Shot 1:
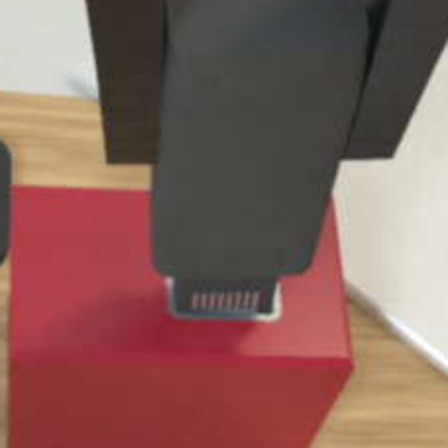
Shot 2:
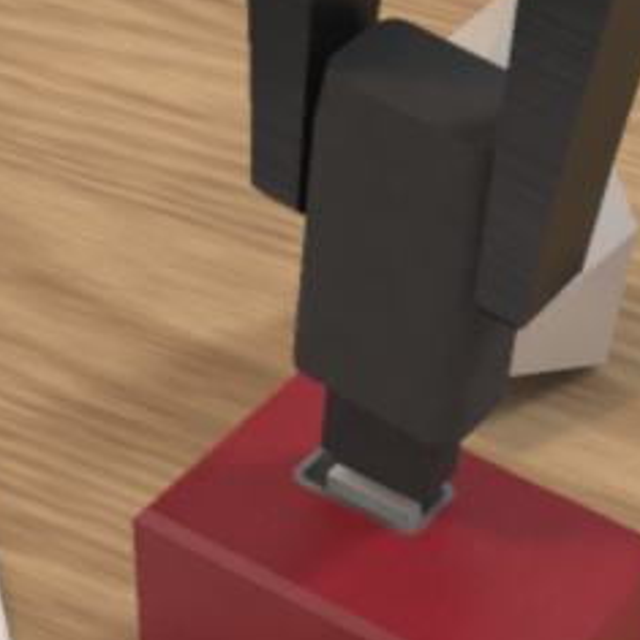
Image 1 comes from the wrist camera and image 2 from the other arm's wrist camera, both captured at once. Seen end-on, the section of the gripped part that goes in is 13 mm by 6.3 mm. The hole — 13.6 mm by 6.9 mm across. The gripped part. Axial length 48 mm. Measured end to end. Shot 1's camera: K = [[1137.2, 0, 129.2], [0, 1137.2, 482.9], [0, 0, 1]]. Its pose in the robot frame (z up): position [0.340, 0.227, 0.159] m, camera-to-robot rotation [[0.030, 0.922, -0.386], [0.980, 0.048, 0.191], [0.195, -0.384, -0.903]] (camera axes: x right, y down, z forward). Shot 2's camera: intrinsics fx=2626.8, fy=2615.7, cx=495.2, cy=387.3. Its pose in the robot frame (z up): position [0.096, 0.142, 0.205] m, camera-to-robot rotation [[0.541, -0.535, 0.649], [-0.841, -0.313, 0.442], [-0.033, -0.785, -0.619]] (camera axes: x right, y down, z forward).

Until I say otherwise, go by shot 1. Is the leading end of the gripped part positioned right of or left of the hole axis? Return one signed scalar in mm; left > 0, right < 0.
0

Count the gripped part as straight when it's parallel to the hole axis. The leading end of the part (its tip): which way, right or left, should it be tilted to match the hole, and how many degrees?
Left, 5°

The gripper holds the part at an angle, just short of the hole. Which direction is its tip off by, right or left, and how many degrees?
Right, 5 degrees

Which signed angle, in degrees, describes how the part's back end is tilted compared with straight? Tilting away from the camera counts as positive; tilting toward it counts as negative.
-2°

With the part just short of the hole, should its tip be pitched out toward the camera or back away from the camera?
Out toward the camera

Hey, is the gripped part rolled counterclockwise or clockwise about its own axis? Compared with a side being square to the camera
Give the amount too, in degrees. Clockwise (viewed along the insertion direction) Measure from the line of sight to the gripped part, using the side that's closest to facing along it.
counterclockwise, 11 deg

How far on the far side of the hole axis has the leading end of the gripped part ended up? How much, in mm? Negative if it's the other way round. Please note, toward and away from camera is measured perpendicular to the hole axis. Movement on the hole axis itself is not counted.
-1
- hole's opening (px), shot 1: [223, 291]
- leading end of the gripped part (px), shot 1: [222, 289]
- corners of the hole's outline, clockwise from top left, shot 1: [172, 268], [270, 271], [274, 315], [174, 312]
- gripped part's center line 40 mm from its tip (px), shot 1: [255, 71]
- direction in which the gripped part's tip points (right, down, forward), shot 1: [-0.01, 0.39, 0.92]
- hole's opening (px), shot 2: [373, 483]
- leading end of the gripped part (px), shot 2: [387, 460]
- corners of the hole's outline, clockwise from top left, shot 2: [299, 475], [338, 438], [448, 491], [410, 530]
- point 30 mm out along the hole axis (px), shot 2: [379, 252]
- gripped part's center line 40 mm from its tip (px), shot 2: [429, 155]
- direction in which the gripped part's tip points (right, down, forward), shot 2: [-0.12, 0.71, 0.69]
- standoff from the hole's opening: 3 mm
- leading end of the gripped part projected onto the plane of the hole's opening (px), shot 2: [387, 479]
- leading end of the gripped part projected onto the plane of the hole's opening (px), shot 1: [218, 300]
